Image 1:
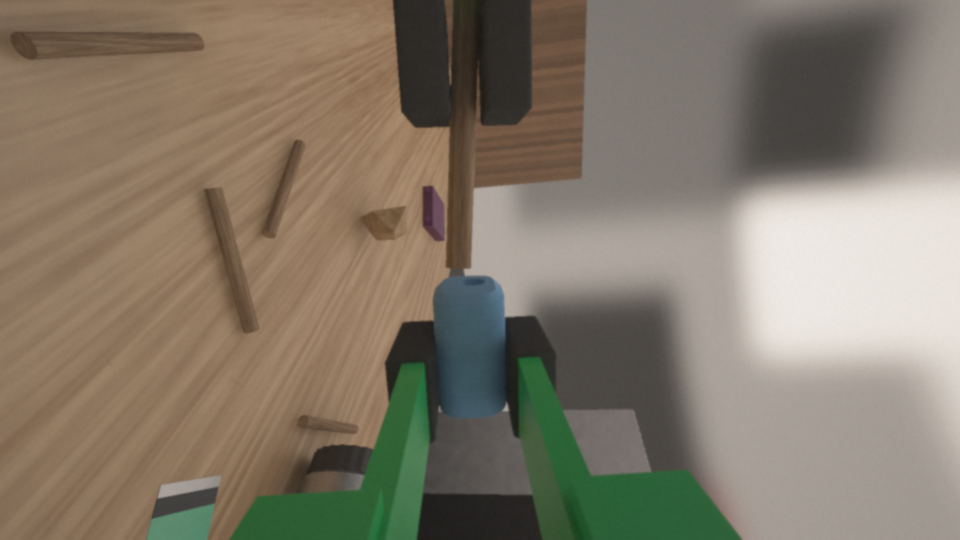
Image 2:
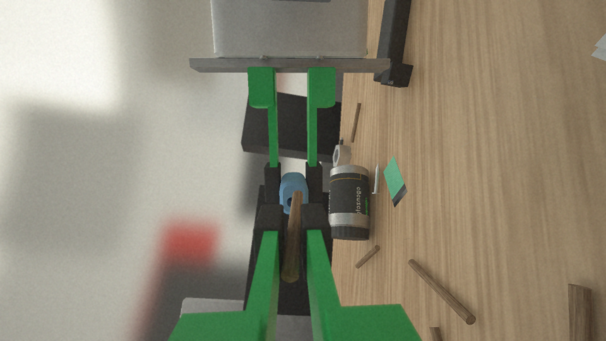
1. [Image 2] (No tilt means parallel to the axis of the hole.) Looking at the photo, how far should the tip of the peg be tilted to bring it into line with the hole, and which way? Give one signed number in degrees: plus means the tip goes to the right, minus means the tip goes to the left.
-5°
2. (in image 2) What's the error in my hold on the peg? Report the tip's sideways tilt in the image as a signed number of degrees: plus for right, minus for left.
5°
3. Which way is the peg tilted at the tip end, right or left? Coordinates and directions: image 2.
Right
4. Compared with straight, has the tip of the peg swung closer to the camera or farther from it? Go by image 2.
closer
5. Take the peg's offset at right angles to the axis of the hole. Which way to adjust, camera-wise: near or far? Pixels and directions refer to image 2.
Far.
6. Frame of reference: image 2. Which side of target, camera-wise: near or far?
Near.
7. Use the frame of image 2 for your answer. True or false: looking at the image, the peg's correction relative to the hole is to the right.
False
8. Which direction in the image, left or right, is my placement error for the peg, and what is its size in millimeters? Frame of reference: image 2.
Right, 4 mm
